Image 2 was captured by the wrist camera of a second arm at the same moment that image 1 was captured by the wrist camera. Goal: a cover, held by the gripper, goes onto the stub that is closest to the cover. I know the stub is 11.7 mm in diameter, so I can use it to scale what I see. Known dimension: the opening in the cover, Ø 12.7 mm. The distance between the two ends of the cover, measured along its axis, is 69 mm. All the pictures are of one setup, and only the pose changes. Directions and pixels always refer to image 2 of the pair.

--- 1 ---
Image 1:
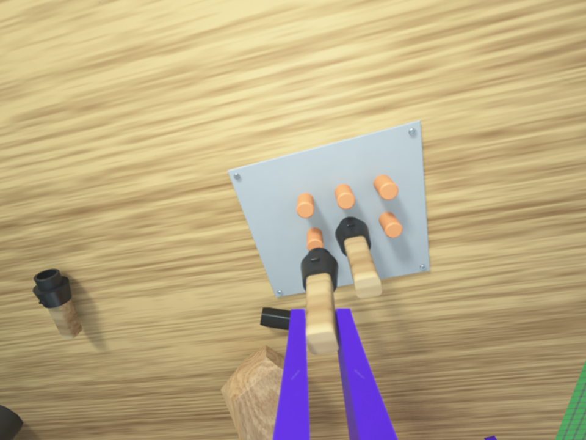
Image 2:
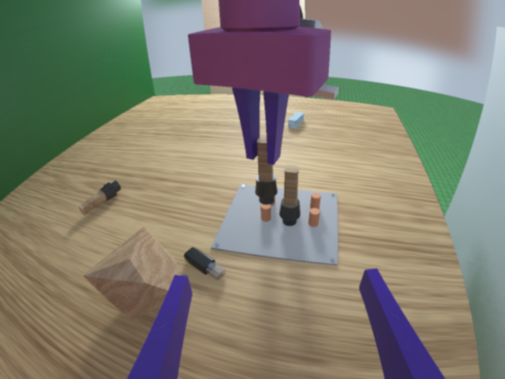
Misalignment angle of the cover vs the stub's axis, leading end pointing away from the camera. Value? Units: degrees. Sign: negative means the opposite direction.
-2

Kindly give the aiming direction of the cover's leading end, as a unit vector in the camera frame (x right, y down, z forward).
[0.05, 0.83, 0.55]

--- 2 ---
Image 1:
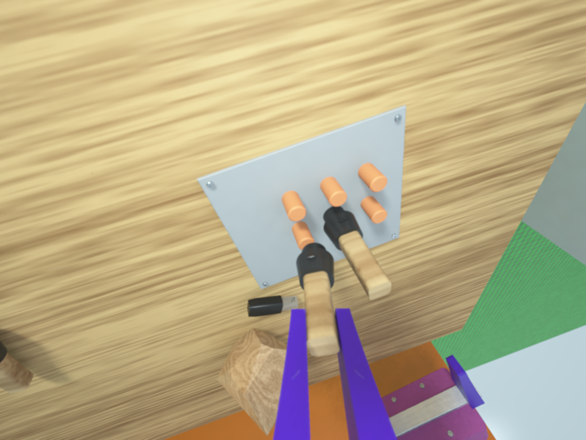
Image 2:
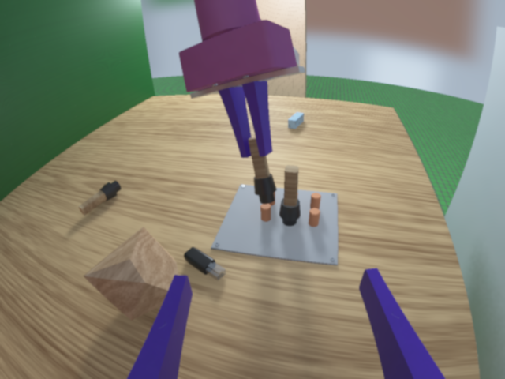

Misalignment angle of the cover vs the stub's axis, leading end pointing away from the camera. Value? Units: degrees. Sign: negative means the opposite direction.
-17

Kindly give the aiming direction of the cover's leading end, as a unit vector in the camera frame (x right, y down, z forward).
[0.20, 0.93, 0.31]

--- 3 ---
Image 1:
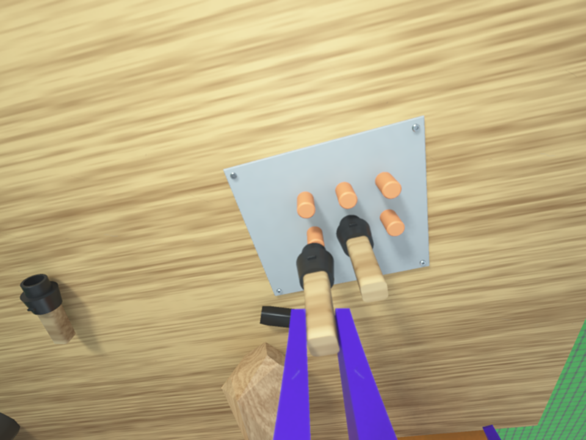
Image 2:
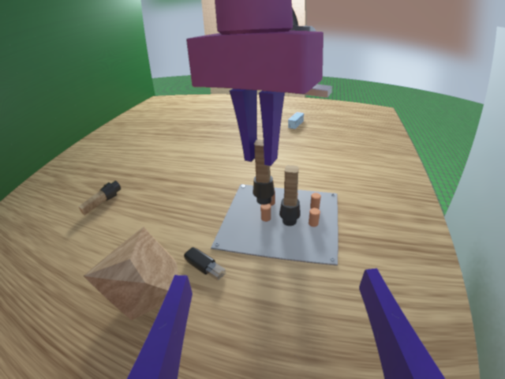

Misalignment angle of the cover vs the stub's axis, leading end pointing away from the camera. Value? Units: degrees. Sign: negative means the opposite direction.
0

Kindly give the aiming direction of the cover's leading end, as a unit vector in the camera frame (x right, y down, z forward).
[0.05, 0.81, 0.58]

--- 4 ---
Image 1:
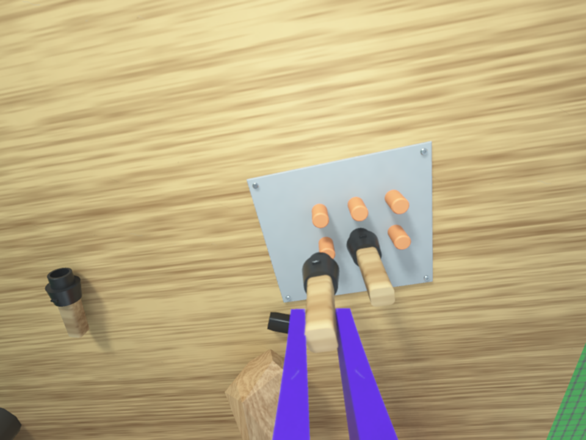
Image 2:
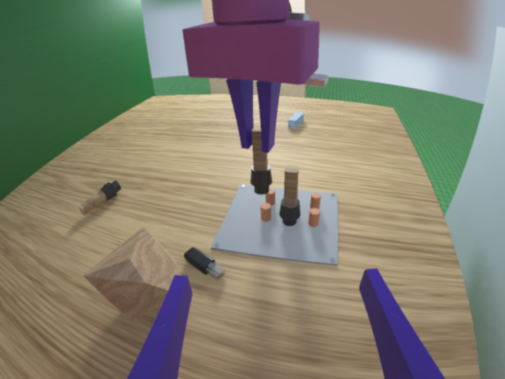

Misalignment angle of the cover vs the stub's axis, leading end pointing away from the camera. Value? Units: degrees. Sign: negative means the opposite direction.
-6

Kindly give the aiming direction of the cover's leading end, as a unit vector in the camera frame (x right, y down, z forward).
[0.05, 0.87, 0.50]
